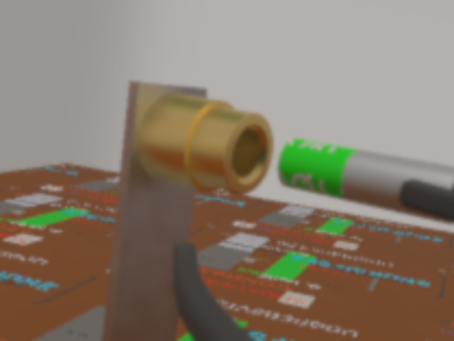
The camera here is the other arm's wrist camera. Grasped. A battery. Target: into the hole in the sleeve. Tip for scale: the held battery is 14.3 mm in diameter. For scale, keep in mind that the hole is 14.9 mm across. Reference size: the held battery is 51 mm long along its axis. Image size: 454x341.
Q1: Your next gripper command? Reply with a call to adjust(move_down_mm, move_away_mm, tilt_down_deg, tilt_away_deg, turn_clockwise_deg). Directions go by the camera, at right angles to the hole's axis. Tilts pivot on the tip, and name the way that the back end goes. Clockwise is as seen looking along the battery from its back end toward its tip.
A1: adjust(0.0, -0.1, 0, 0, 0)

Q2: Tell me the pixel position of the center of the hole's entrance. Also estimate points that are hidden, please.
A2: [250, 154]

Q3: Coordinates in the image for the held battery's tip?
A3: [290, 162]

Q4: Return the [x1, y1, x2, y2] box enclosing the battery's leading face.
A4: [276, 138, 304, 187]

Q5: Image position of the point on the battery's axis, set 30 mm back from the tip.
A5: [386, 182]

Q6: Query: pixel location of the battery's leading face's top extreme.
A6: [296, 138]

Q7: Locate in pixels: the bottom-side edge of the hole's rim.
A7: [245, 178]

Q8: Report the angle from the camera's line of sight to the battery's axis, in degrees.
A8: 58.2°

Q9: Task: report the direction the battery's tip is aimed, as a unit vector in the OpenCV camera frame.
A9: [-0.74, -0.24, 0.62]

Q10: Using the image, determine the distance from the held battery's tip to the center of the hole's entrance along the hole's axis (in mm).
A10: 14.2 mm

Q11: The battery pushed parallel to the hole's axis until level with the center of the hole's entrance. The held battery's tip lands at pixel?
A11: [250, 154]
